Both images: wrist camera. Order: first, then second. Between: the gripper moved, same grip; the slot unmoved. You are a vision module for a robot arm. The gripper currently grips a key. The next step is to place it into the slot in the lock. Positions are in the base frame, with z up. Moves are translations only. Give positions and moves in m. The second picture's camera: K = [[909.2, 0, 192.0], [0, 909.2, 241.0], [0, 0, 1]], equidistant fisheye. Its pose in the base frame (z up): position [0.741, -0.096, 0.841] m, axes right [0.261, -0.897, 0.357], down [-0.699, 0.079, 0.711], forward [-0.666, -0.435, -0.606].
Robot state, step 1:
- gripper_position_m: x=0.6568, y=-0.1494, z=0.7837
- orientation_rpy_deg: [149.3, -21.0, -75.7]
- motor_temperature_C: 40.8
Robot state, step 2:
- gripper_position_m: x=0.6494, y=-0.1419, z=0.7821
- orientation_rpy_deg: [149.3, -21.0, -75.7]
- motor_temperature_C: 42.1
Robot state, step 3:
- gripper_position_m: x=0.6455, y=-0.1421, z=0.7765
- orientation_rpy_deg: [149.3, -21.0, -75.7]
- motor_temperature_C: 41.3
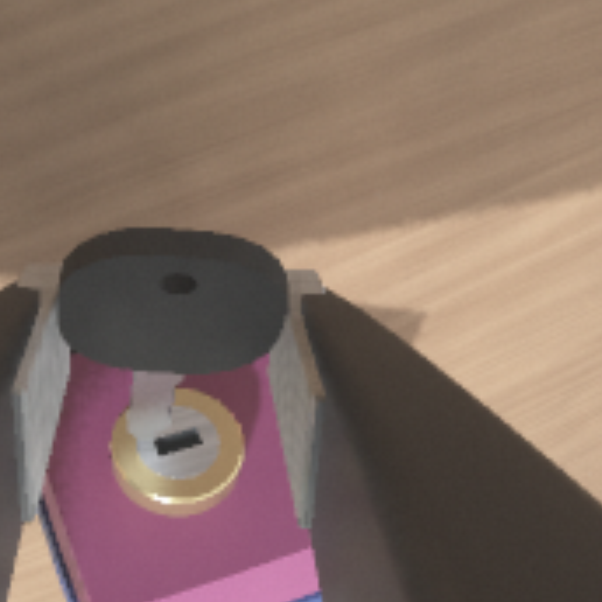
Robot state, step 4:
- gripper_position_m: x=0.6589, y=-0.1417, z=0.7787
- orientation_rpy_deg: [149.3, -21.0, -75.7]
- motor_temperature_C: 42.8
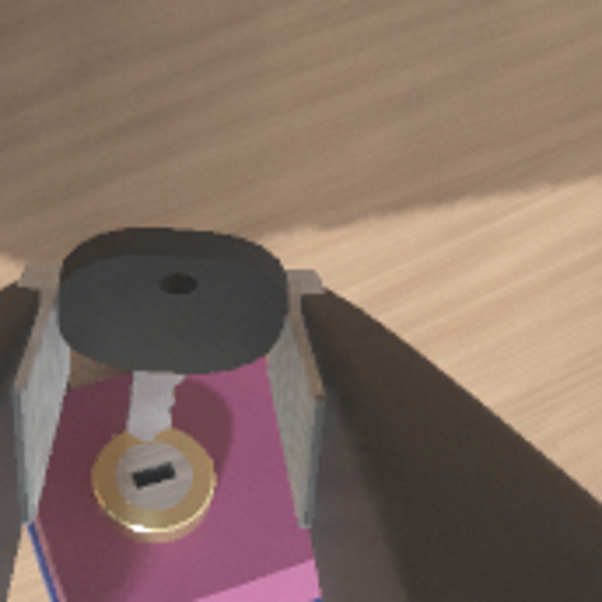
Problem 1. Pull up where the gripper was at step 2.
x=0.6494, y=-0.1419, z=0.7821
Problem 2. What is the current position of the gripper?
x=0.6589, y=-0.1417, z=0.7787
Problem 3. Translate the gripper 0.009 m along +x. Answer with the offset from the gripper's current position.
x=0.0090, y=0.0000, z=0.0000
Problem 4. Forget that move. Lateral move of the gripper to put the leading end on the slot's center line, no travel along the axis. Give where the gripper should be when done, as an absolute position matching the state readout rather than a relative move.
x=0.6592, y=-0.1430, z=0.7787
